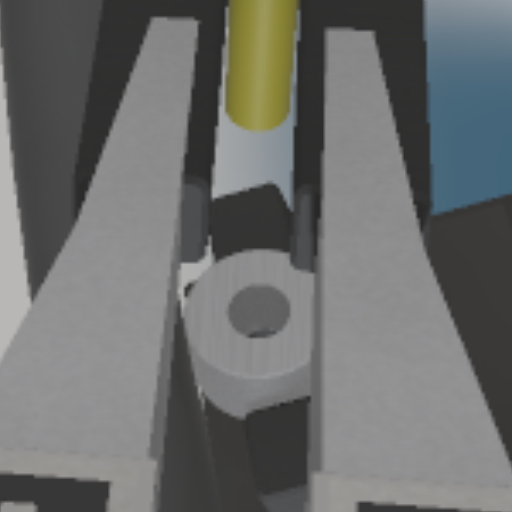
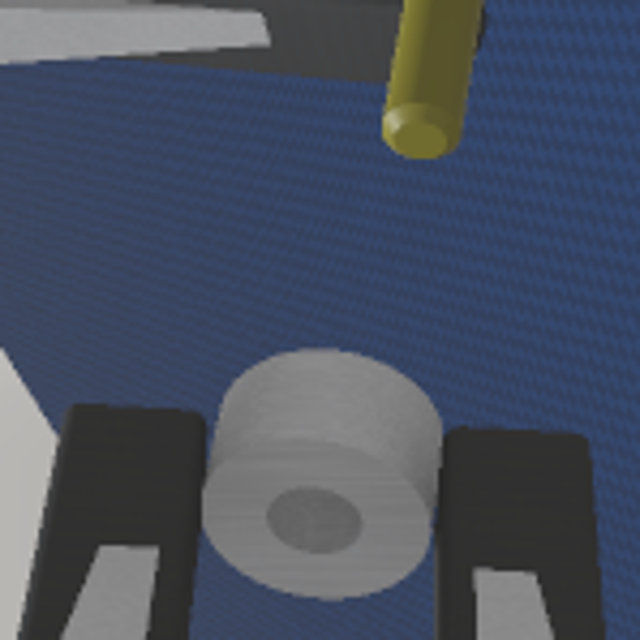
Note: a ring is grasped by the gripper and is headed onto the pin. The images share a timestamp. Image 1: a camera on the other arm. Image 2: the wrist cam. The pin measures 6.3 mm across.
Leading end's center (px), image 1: (259, 311)
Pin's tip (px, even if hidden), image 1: (256, 112)
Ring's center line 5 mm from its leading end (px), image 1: (262, 335)
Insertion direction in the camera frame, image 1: [-0.01, -0.69, -0.73]
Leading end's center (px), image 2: (331, 429)
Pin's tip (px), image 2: (419, 141)
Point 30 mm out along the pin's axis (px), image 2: (368, 438)
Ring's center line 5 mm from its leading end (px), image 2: (322, 478)
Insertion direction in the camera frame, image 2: [0.20, -0.80, 0.57]
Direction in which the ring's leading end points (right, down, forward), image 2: [0.20, -0.72, 0.66]
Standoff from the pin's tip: 30.4 mm
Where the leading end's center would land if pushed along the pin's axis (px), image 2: (386, 128)
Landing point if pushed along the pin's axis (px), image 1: (271, 132)
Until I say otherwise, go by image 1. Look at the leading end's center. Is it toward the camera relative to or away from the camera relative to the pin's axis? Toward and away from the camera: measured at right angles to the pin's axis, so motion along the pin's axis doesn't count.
Toward
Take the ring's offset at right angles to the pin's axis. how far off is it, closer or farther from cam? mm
closer, 2.4 mm
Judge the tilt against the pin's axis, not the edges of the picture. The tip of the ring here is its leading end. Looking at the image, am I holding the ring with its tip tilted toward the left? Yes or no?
Yes
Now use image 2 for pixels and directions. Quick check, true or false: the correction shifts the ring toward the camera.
False
